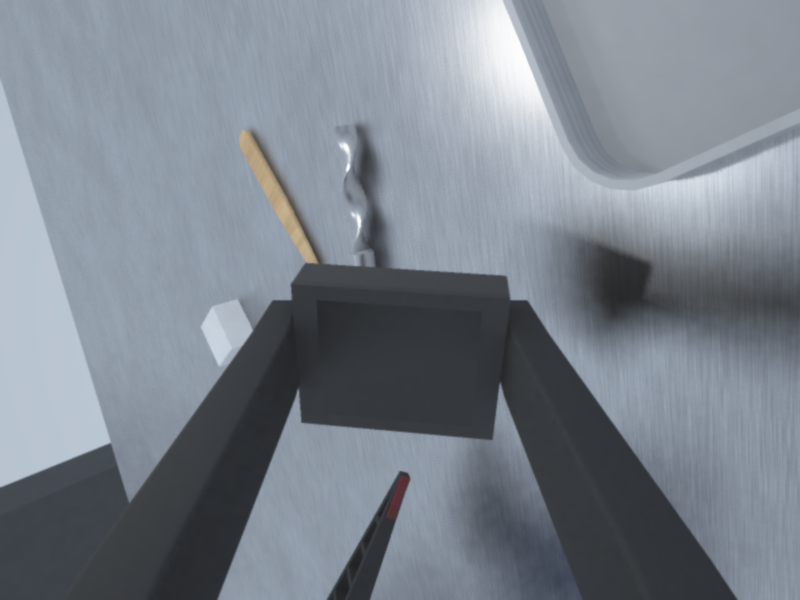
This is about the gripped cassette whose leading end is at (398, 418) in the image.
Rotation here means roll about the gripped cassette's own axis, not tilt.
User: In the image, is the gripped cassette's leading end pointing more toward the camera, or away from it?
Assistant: Away

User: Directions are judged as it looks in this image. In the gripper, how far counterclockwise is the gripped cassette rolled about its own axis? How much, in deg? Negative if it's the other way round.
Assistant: -6
